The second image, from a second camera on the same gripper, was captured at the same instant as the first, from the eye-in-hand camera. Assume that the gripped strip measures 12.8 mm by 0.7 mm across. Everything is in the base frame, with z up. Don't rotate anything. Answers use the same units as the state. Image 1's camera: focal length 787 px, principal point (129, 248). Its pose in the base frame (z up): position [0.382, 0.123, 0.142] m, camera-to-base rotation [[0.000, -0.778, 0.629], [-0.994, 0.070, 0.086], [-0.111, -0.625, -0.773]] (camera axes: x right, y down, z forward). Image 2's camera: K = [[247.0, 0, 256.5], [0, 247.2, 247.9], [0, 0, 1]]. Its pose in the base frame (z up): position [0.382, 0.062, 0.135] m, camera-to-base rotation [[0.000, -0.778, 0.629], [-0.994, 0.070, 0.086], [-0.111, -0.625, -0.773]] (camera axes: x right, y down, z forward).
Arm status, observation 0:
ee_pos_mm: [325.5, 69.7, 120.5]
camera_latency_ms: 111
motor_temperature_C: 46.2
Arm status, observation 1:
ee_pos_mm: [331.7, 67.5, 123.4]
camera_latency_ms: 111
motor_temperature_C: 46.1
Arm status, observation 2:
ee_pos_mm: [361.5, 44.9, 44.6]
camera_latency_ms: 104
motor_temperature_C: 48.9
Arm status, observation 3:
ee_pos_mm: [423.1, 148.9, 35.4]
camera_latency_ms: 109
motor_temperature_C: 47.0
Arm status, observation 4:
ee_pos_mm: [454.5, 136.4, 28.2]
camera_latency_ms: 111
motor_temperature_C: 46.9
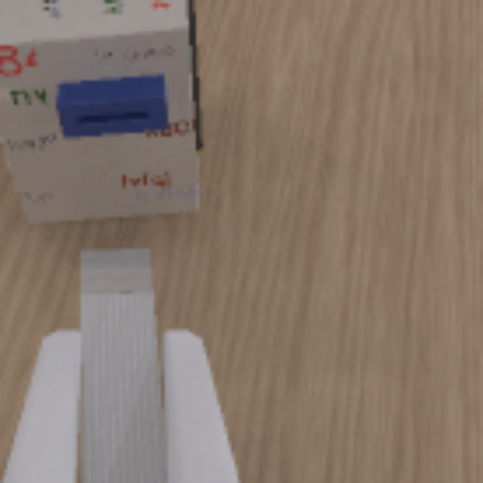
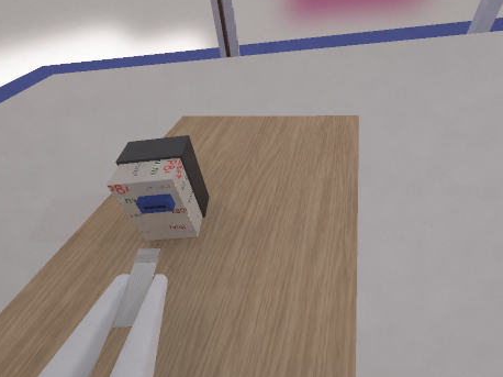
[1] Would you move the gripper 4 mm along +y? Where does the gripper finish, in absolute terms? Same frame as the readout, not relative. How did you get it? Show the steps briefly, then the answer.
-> Now at [454.5, 136.4, 28.2]
Move by [0.0, 4.0, 0.0]
x: 454.5 + 0.0 = 454.5
y: 136.4 + 4.0 = 140.4
z: 28.2 + 0.0 = 28.2
Answer: [454.5, 140.4, 28.2]
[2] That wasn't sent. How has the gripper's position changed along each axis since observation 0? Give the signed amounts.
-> [129.0, 66.7, -92.3]
